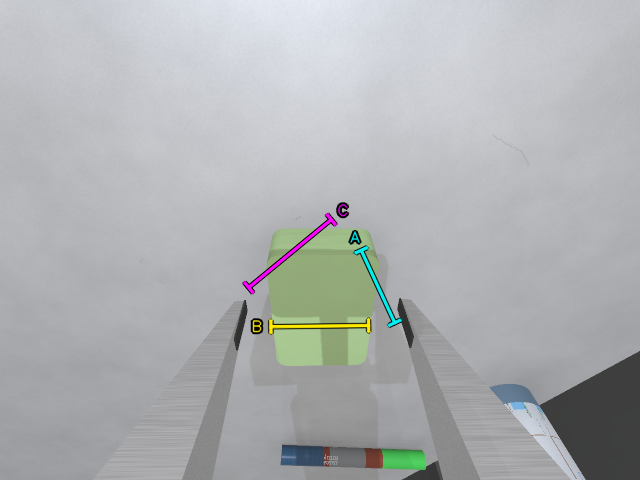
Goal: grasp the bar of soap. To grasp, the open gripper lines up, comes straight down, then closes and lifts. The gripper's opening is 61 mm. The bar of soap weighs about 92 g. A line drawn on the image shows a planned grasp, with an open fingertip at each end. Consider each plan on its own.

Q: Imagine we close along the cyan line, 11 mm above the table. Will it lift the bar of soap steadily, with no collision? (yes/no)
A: no

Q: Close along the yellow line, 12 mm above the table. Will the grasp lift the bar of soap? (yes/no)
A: yes
